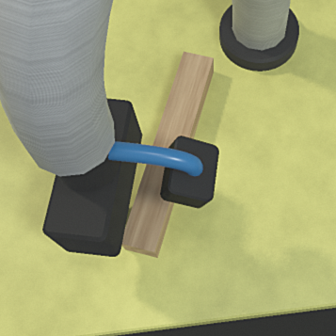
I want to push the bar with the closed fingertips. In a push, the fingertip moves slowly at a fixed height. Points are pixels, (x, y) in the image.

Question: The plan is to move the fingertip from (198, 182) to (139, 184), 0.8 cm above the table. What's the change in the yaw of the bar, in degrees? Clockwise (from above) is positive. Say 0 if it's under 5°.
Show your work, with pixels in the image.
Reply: In the image, it goes mostly left.
The center of mass is at (171, 149).
The push's line passes below the center of mass.
Pushing left, below the center of mass, turns it clockwise.
Answer: 24
